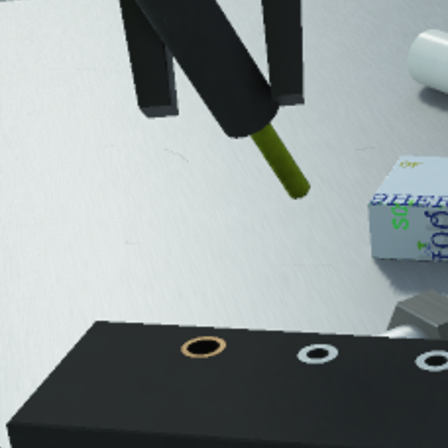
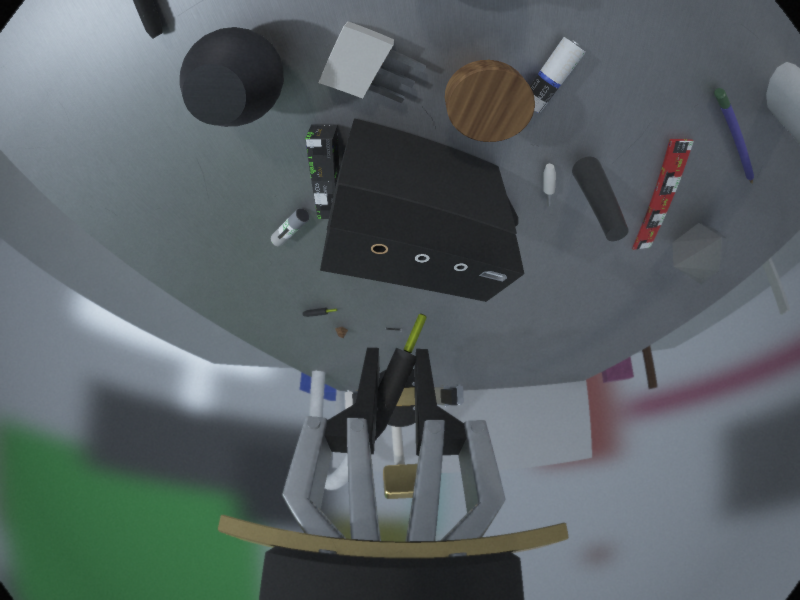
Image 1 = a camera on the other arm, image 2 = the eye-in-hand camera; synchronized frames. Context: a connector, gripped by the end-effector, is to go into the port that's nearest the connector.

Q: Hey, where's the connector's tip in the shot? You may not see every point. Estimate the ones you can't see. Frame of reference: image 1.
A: (301, 193)
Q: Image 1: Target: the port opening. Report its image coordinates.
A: (317, 353)
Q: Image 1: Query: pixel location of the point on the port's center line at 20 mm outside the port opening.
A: (307, 252)
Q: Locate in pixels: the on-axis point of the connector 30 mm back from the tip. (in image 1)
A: (215, 60)
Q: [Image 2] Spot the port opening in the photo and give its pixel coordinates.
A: (422, 258)
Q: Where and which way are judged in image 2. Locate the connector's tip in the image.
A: (423, 314)
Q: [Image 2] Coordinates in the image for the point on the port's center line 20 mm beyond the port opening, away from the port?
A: (422, 294)
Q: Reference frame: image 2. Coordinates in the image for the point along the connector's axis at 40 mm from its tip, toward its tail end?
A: (386, 398)
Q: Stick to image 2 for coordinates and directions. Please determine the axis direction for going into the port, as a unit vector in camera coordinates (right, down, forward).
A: [0.02, -0.91, 0.41]
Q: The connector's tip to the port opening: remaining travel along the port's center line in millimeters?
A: 30.6 mm
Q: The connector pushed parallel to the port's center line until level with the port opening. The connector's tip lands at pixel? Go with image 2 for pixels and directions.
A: (422, 256)
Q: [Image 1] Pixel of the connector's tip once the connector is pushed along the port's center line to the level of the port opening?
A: (317, 350)
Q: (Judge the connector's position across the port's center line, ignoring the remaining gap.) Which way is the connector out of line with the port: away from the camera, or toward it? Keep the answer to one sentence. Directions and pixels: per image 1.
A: It is out of line away from the camera.
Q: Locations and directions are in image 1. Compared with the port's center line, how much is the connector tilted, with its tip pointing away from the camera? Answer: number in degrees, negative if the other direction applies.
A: 15.3
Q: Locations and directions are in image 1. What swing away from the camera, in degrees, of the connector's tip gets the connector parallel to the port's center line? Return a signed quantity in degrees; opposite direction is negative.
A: -15.3
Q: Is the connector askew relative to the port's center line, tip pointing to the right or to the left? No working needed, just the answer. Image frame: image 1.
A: right
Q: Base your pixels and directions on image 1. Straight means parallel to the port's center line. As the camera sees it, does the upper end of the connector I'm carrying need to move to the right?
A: Yes
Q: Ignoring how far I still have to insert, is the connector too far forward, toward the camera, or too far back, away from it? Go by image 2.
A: It's too far forward.
